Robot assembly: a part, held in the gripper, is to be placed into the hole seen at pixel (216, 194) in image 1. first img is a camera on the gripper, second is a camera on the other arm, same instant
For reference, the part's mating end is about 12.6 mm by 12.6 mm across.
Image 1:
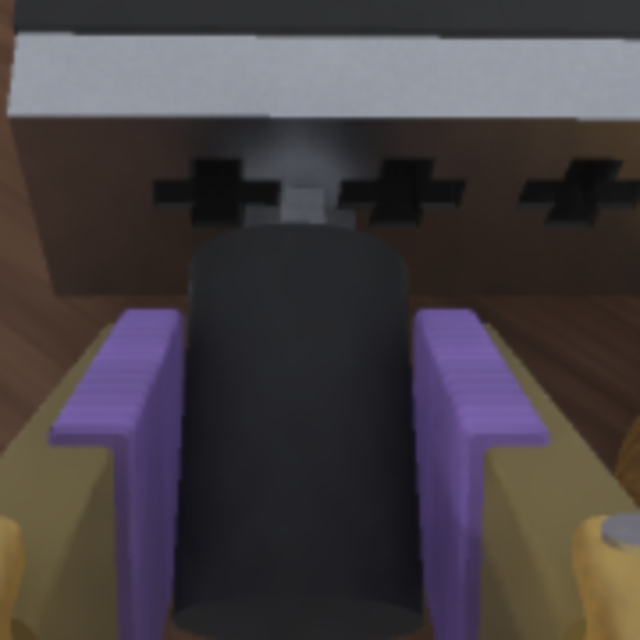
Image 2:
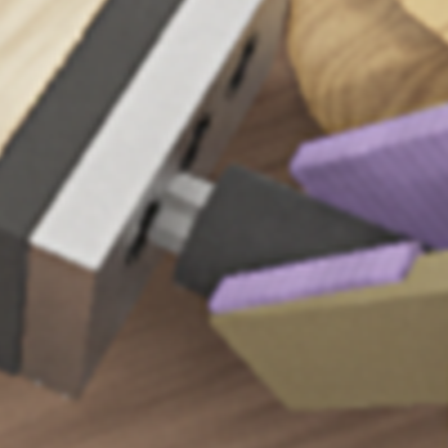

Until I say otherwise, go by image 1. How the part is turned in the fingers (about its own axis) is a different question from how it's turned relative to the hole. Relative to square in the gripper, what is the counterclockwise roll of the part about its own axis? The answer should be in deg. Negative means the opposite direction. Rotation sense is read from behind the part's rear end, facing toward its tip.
-5

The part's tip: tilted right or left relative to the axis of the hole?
Right

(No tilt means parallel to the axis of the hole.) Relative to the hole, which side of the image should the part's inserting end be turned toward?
Left

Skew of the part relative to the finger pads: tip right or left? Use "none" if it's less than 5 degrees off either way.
none

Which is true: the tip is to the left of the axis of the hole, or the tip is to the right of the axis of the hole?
Right

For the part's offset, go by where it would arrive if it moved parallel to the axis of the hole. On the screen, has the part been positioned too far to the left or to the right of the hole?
It has been positioned too far to the right.

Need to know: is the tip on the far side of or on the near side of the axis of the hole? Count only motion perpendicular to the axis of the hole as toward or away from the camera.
Far side

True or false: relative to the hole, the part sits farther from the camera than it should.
True
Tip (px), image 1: (298, 217)
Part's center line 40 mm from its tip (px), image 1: (298, 561)
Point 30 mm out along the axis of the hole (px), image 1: (215, 447)
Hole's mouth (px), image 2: (144, 229)
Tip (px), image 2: (166, 206)
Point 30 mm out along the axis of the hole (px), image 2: (320, 303)
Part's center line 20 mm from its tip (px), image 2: (278, 255)
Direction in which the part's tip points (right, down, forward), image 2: [-0.86, -0.40, 0.32]
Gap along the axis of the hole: 0.03 cm
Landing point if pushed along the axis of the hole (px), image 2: (164, 205)
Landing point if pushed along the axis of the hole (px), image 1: (298, 214)
